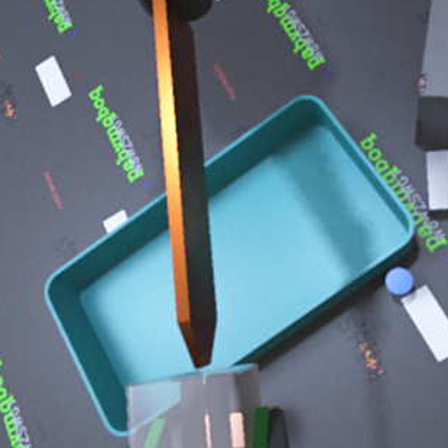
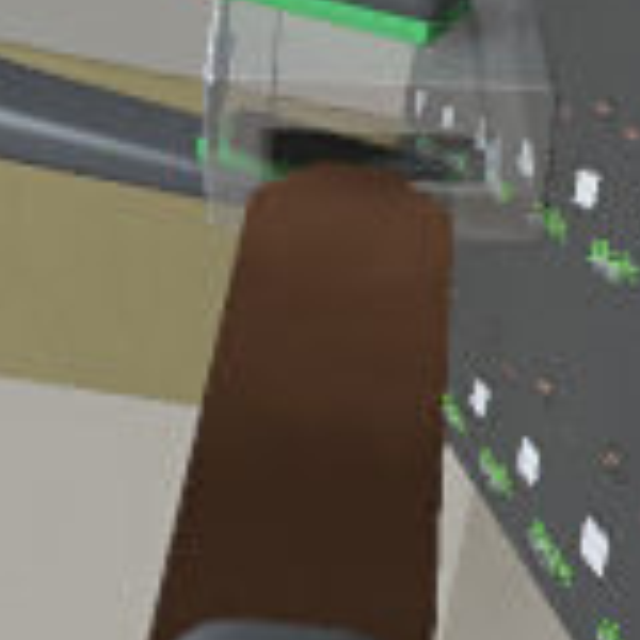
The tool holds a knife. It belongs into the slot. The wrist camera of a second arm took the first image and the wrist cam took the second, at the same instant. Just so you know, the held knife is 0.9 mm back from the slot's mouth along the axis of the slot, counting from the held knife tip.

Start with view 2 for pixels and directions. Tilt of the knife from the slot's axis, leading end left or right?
Right

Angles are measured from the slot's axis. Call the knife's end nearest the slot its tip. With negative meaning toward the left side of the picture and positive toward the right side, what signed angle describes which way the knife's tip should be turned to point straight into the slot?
-3.8°
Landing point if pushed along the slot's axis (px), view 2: (357,165)

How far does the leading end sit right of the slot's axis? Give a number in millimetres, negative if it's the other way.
-2.2

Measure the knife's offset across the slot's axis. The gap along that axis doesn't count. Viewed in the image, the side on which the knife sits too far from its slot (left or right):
Left

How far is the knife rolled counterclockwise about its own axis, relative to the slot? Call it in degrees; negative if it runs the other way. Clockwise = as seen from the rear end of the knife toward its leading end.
-4.0

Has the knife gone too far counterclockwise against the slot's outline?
No
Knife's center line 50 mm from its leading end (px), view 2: (312,508)
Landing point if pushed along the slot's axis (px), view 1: (203,372)
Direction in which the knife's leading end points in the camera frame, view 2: [0.00, -0.62, 0.79]
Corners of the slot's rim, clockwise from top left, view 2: (267,134), (493,142), (490,188), (268,180)
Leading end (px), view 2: (357,170)
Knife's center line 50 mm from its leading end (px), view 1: (181,92)
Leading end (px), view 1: (203,366)
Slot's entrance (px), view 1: (203,371)
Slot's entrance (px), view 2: (380,161)
